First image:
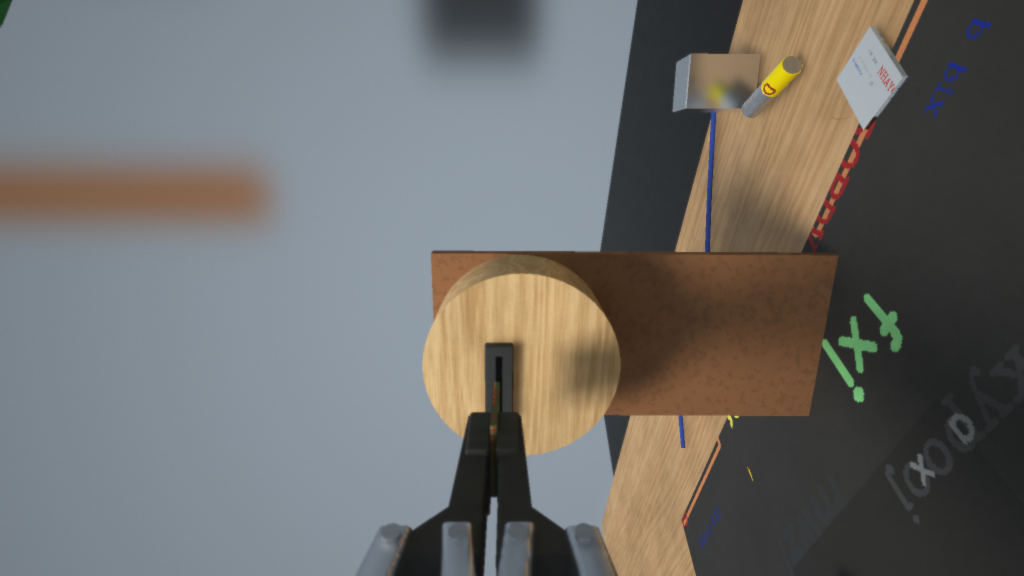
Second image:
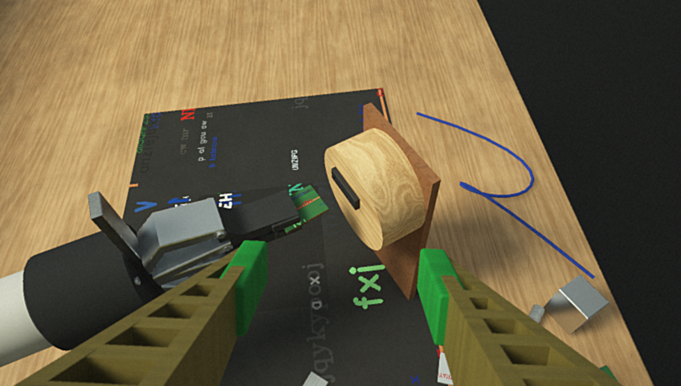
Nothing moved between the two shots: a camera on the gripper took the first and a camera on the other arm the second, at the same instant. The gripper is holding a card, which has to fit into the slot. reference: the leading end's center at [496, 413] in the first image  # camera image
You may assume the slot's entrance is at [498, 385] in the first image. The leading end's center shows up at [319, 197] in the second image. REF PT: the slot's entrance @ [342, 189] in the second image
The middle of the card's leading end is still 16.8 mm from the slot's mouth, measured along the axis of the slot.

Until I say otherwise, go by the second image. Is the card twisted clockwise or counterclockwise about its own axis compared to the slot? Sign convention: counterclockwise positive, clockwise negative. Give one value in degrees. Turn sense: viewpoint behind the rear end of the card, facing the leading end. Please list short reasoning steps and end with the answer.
Across its leading end, its midline runs from [310, 185] to [329, 209]
Matched to the slot, that would run from [310, 185] to [329, 209]
So it's rolled about 0°
Final answer: 0
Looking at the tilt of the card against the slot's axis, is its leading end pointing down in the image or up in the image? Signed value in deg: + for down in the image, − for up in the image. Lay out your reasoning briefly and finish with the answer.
Leading end at [319, 197]
10 mm back along its center line: [306, 204]
If it were straight, that would be at [306, 203]
The difference has a component of 0.7 px down in the image
At about 1.5 px/mm, that's 0.7 / 1.5 = 0.5 mm
Its rear end leans asin(0.5 / 10) = 3° that way, so its leading end points up in the image
Final answer: -3
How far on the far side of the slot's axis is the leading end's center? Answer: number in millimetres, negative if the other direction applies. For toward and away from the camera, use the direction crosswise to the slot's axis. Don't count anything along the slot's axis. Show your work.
The second image: leading end at [319, 197], slot at [342, 189]
The first image: leading end at [496, 413], slot at [498, 385]
Let g be the gap along the axis, d the offset away from the second image's camera, and s the offset downward in the second image
s ≈ -2.2 mm
In the second image it looks 16.4 mm out along the axis: 0.96 g + 0.27 d = 16.4
In the first image it looks -0.3 mm across the axis (right is positive): 0.86 d + 0.51 s = -0.3
Solving: g = 16.8 mm, d = 1.0 mm
Final answer: 1.0
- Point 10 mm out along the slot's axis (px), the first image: [498, 398]
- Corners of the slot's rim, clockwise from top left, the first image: [495, 356], [502, 356], [502, 413], [495, 413]
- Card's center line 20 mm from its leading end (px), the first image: [495, 441]
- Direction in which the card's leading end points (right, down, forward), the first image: [0.00, -0.22, 0.98]
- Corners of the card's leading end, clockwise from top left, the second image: [310, 184], [329, 208], [329, 210], [310, 186]
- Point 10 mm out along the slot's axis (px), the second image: [330, 195]
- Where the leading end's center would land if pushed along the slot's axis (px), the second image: [341, 186]
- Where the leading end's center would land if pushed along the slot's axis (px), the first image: [497, 391]
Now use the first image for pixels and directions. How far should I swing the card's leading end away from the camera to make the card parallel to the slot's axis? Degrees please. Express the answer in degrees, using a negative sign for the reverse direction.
-3
